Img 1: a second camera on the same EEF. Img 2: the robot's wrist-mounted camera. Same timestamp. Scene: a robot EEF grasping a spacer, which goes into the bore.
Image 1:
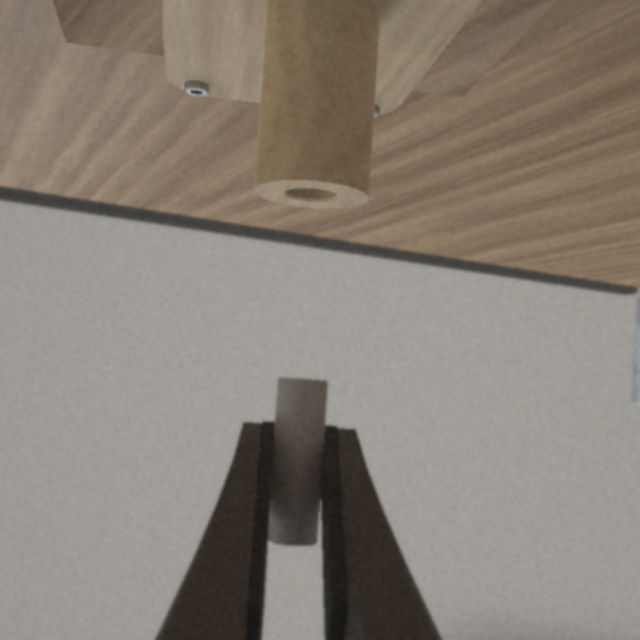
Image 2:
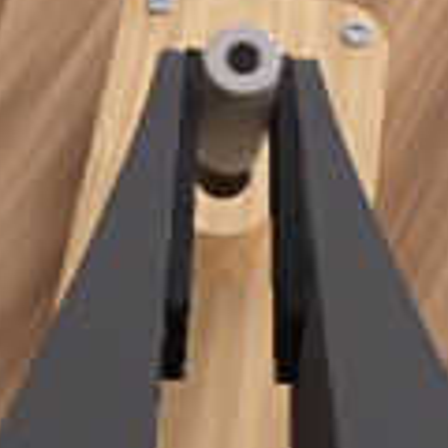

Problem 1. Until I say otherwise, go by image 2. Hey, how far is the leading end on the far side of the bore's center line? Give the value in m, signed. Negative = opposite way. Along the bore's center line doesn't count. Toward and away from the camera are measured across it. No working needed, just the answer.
-0.0060
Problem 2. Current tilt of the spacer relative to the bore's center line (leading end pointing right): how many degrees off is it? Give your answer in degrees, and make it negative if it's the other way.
-0.3
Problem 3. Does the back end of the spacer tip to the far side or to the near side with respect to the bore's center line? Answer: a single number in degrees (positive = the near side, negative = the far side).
+1.3
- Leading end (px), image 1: [303, 379]
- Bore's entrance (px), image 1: [311, 195]
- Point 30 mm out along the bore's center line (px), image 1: [297, 414]
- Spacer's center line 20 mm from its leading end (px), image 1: [292, 535]
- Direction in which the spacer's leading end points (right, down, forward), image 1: [0.07, -1.00, 0.04]
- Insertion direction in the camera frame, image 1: [0.06, -1.00, 0.02]
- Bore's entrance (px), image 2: [222, 171]
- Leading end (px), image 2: [229, 142]
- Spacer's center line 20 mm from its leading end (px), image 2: [242, 62]
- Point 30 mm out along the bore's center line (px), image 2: [237, 68]
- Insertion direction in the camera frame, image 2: [-0.10, 0.47, 0.88]
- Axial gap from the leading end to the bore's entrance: 0.0253 m
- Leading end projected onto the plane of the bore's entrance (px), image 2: [218, 219]
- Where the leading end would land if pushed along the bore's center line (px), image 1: [315, 184]
